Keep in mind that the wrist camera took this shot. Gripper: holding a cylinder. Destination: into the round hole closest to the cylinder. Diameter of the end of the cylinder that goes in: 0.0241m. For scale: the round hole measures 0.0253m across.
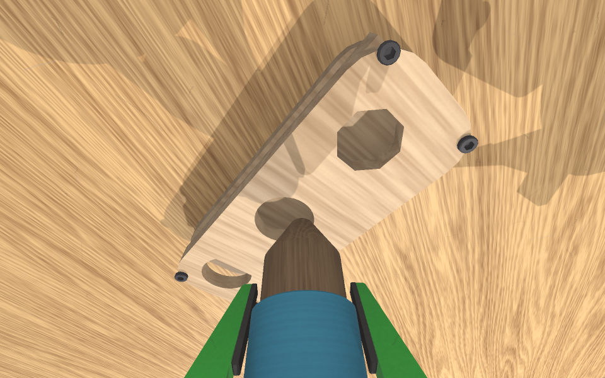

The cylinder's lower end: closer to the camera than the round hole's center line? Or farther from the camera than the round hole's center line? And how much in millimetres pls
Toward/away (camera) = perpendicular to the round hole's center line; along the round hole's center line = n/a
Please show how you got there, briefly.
Tip at (301, 225), round hole at (284, 220)
Gap along the axis ≈ 13.0 mm
Pushed straight in, it lands at (301, 202)
Its miss has a component of 18.6 px closer to the camera
Scale that way ≈ 1.84 px/mm
Offset = 18.6 / 1.84 = 10.1 mm
Final answer: closer, 10.1 mm
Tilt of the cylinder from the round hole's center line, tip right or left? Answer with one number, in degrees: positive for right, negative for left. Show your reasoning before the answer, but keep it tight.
Tip at (301, 225)
30 mm back along its center line: (303, 311)
If it were straight, that would be at (302, 304)
The difference has a component of 1.5 px right
At about 3.74 px/mm, that's 1.5 / 3.74 = 0.4 mm
Its rear end leans asin(0.4 / 30) = 1° that way, so its tip points left
Final answer: -1
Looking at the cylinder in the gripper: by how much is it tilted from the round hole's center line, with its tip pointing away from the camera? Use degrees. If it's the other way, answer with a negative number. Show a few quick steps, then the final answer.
Tip at (301, 225)
30 mm back along its center line: (303, 311)
If it were straight, that would be at (302, 304)
The difference has a component of 7.9 px farther from the camera
At about 2.02 px/mm, that's 7.9 / 2.02 = 3.9 mm
Its rear end leans asin(3.9 / 30) = 7° that way, so its tip points closer to the camera
Final answer: -7
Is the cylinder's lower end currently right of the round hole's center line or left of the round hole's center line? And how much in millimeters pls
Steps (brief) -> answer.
Tip at (301, 225), round hole at (284, 220)
Gap along the axis ≈ 13.0 mm
Pushed straight in, it lands at (301, 202)
Its miss has a component of 16.2 px right
Scale that way ≈ 2.42 px/mm
Offset = 16.2 / 2.42 = 6.7 mm
Final answer: right, 6.7 mm
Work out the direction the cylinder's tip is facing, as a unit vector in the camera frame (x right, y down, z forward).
[-0.03, -0.68, 0.73]
